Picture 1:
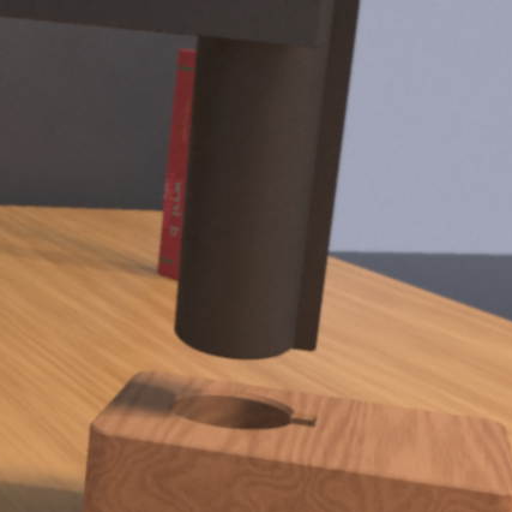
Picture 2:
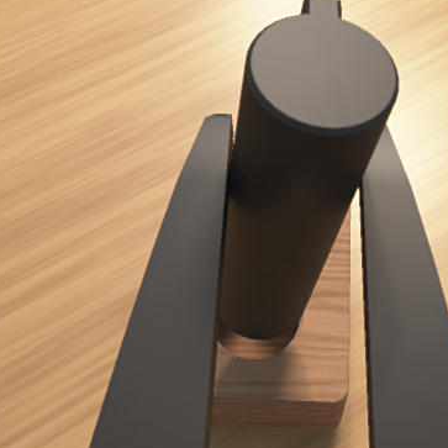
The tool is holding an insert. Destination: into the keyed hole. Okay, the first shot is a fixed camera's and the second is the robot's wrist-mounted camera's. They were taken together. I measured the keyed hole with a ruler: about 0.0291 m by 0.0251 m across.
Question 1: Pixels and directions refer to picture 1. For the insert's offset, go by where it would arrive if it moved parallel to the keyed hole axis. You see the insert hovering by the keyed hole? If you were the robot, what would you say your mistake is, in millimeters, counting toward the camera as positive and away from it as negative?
+1.6 mm

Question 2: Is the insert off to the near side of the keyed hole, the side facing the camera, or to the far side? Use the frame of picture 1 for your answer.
near

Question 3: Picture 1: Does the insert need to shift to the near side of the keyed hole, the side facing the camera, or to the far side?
far

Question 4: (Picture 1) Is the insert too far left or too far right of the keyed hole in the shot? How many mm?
Left, 0.8 mm

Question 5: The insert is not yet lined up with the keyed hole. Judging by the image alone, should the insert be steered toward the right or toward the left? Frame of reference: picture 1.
Toward the right

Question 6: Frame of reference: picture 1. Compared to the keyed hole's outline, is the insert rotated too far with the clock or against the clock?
against

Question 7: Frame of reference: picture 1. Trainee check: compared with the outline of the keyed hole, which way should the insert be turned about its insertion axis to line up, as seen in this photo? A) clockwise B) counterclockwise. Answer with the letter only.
A

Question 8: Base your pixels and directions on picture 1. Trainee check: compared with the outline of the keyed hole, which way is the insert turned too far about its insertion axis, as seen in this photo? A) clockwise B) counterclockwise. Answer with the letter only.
B

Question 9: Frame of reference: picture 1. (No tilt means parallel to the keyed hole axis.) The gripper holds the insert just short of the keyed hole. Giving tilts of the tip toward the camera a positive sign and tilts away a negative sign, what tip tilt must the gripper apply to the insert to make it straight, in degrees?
+8.0°
